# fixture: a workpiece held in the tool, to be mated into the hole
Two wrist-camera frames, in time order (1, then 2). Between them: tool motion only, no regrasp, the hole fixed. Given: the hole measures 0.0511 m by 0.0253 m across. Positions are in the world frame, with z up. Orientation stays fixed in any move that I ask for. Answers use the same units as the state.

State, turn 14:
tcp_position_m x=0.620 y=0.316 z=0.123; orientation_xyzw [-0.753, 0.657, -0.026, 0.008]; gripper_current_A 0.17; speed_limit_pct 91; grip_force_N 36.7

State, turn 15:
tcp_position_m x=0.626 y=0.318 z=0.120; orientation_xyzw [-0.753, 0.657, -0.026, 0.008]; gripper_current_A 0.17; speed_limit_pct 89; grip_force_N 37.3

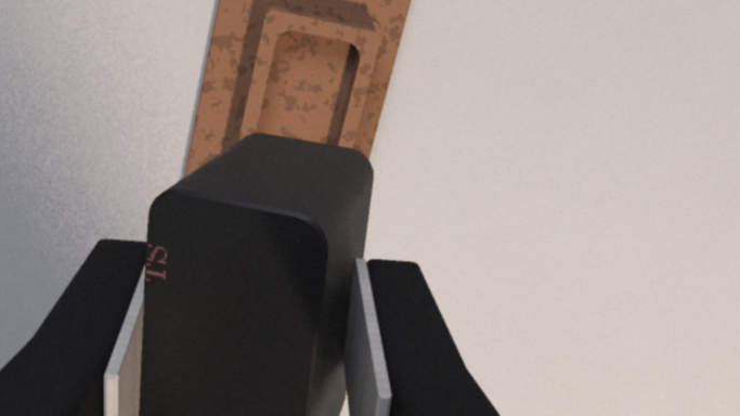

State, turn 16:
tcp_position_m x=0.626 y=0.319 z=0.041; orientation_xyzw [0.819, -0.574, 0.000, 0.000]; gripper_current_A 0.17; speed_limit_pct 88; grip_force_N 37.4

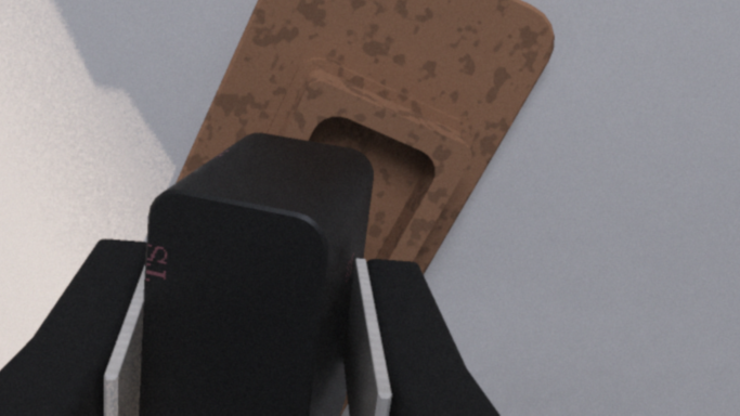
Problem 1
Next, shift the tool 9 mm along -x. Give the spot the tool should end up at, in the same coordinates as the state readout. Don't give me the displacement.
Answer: x=0.617 y=0.319 z=0.041

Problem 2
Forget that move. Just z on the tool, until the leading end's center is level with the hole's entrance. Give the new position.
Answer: x=0.626 y=0.319 z=0.025
